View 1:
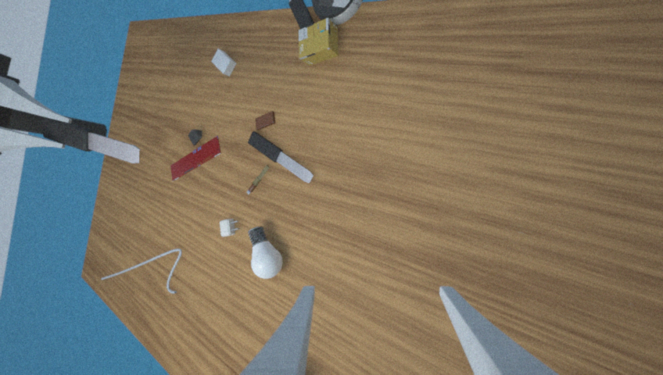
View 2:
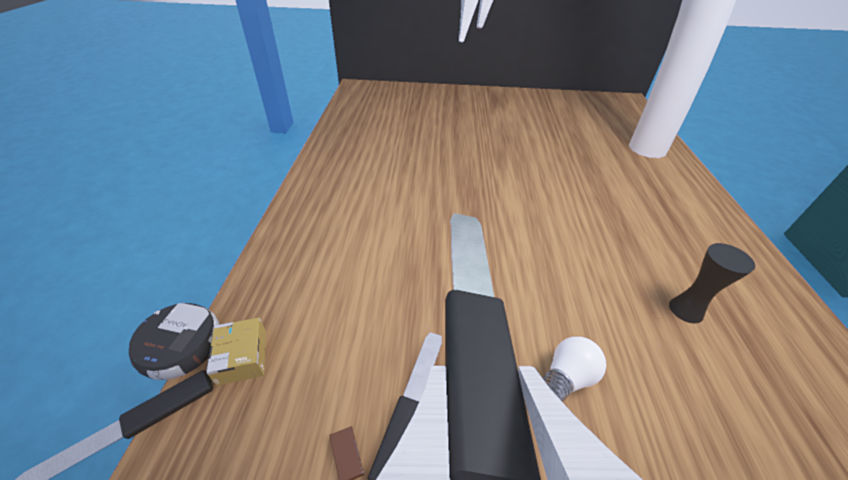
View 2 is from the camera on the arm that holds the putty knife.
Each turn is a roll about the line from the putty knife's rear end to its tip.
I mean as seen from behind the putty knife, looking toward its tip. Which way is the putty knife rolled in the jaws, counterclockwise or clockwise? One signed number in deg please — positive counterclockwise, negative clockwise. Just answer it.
-14.1
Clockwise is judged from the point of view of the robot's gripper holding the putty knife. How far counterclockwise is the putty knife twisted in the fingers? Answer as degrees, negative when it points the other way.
-14.1
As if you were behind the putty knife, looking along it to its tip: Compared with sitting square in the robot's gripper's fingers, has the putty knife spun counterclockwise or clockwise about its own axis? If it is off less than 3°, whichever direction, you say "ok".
clockwise
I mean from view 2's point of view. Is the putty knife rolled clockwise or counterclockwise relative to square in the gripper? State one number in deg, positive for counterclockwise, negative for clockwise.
-14.1
